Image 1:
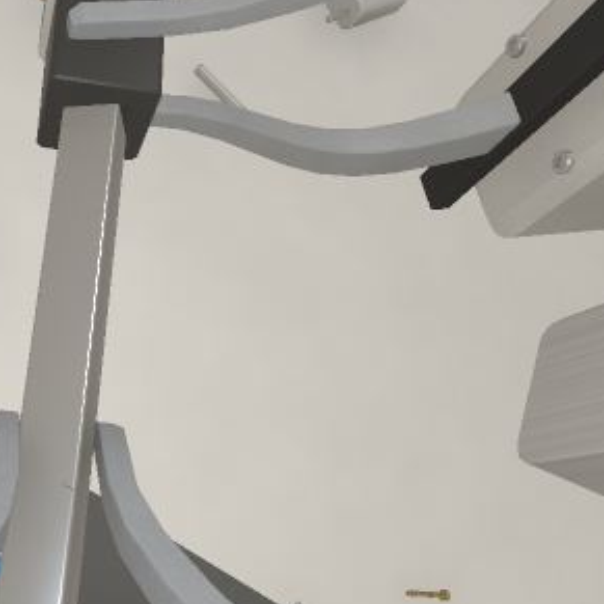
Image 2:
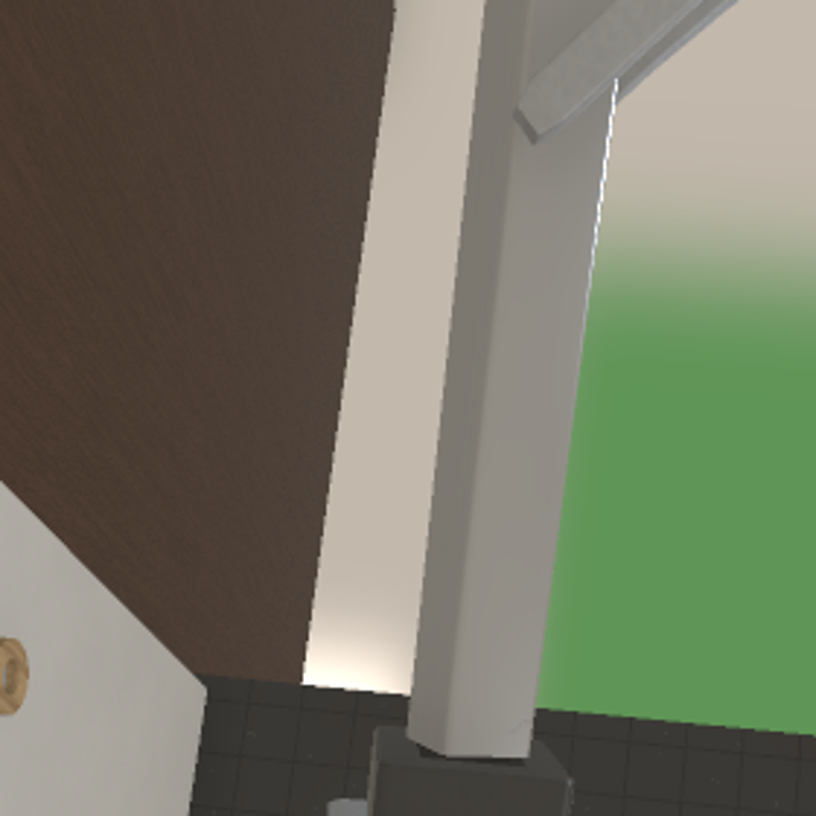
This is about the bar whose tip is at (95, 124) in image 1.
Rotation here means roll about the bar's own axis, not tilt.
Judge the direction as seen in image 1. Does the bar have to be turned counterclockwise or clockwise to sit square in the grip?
clockwise

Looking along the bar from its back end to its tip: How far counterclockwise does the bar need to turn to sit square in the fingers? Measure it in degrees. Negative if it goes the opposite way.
-21

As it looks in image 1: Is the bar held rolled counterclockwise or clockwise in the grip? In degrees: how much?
21° counterclockwise

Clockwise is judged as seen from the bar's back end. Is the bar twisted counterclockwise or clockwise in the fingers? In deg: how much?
21° counterclockwise
